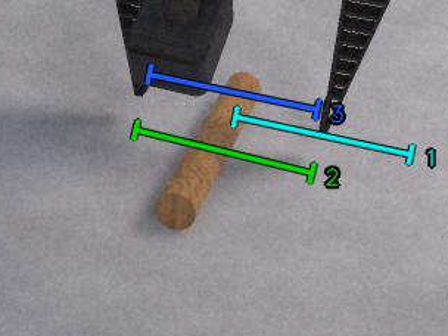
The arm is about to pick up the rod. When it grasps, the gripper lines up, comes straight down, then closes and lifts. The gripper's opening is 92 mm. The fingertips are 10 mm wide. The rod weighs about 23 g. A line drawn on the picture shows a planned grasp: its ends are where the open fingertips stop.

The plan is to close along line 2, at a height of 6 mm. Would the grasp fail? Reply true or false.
false
